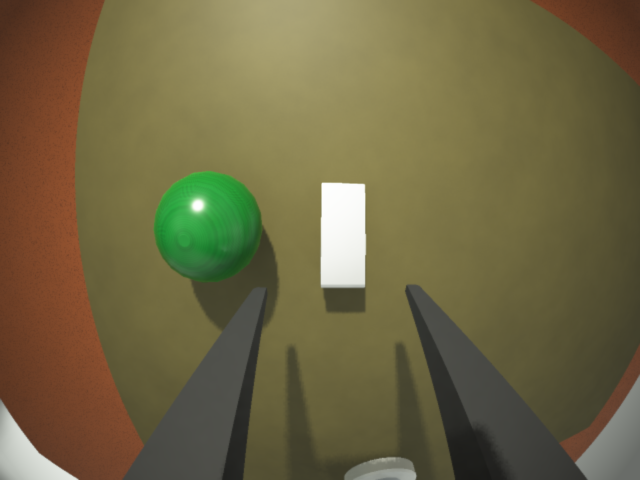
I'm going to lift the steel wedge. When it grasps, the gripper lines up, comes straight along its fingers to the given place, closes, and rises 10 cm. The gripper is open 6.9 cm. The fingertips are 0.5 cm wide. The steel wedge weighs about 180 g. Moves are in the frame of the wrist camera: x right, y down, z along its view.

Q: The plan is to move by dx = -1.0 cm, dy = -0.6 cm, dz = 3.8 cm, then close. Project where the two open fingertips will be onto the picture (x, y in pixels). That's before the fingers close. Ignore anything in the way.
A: [262, 269] and [372, 268]

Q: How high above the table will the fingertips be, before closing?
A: 1.6 cm

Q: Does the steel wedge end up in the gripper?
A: Yes

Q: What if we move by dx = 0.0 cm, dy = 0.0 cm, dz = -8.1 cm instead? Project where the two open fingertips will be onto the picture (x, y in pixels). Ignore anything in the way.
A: [198, 356] and [503, 342]

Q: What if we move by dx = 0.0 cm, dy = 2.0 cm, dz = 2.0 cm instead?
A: [274, 318] and [394, 316]

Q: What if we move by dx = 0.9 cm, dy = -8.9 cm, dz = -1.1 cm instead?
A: [284, 105] and [423, 110]

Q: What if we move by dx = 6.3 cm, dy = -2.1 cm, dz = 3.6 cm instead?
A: [380, 245] and [475, 244]

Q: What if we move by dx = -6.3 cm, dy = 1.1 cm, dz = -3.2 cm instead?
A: [124, 319] and [267, 331]

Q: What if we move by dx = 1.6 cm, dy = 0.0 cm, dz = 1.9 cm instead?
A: [302, 284] and [421, 281]

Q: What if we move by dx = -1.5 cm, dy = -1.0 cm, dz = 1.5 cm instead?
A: [244, 267] and [371, 266]
